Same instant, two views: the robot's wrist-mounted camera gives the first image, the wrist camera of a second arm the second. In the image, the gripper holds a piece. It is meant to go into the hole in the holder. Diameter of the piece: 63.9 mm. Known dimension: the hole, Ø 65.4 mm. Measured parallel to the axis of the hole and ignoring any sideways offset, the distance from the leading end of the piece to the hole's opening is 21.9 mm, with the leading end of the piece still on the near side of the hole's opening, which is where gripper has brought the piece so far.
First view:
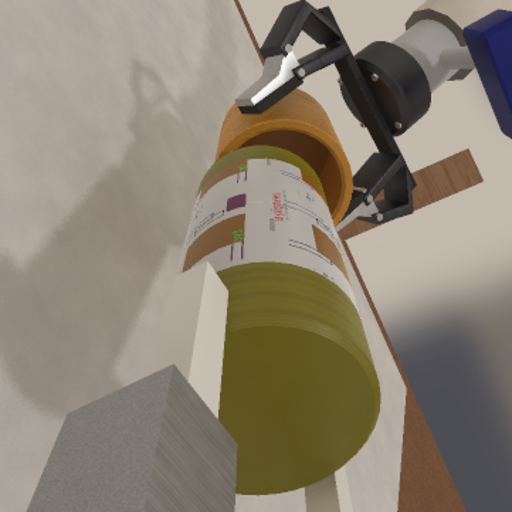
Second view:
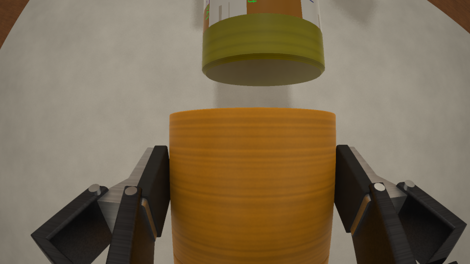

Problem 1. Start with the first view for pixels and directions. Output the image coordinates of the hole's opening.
[282, 188]
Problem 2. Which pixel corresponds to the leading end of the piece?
[261, 204]
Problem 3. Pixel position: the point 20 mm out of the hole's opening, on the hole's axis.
[284, 204]
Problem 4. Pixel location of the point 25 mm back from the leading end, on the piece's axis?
[261, 227]
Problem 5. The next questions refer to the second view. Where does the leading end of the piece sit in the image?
[263, 75]
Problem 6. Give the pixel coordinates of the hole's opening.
[252, 116]
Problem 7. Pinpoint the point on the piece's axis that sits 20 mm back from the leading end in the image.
[262, 39]
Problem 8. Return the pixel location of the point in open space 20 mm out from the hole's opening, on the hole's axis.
[252, 74]
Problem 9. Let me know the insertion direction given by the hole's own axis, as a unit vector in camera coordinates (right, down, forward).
[0.00, 1.00, -0.03]
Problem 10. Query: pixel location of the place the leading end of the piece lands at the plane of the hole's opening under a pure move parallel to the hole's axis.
[264, 117]
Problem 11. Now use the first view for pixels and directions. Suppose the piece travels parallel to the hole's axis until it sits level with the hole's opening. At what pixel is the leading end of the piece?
[260, 186]
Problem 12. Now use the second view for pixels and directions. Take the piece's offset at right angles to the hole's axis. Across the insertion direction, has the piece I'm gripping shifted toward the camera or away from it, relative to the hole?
It has shifted away from the camera.
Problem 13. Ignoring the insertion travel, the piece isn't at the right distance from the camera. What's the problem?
It's too far from the camera.
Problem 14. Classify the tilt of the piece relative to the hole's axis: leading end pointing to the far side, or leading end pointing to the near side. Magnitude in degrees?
0°
